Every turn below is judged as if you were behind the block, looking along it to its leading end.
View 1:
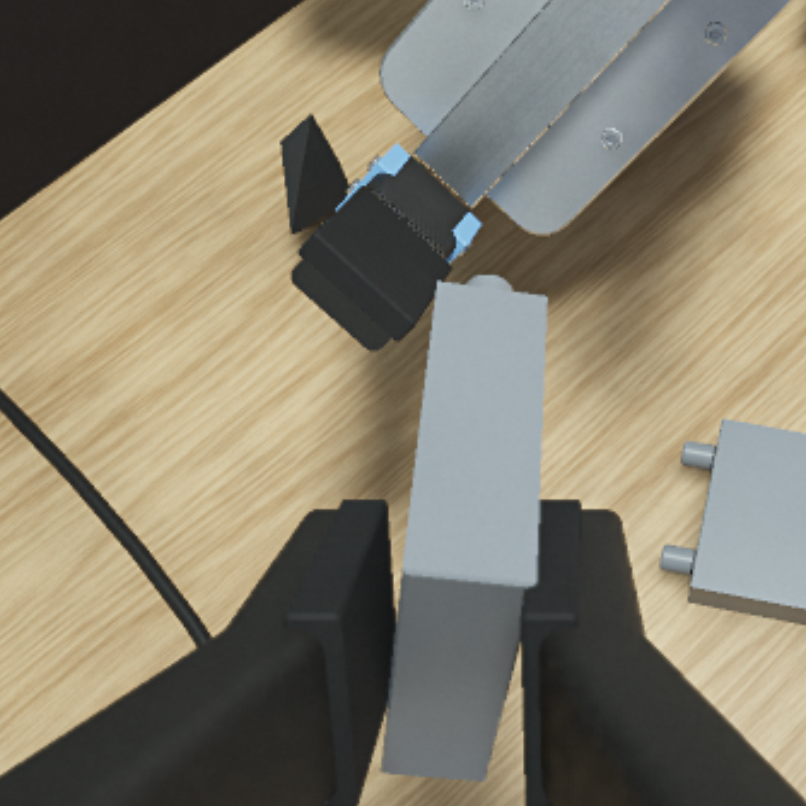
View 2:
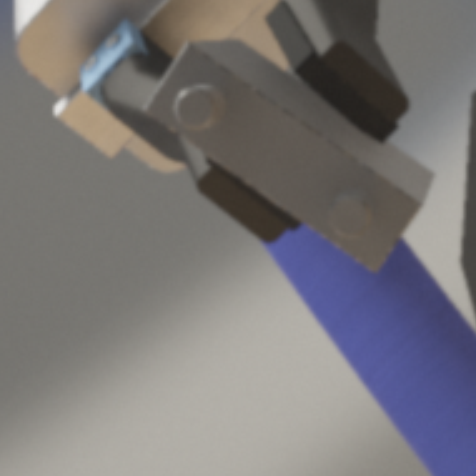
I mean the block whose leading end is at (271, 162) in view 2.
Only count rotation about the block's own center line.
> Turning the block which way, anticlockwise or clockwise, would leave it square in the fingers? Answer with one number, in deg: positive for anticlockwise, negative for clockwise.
11
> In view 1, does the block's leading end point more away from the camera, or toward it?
away
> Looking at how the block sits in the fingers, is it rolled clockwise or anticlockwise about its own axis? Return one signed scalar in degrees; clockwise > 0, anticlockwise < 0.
11
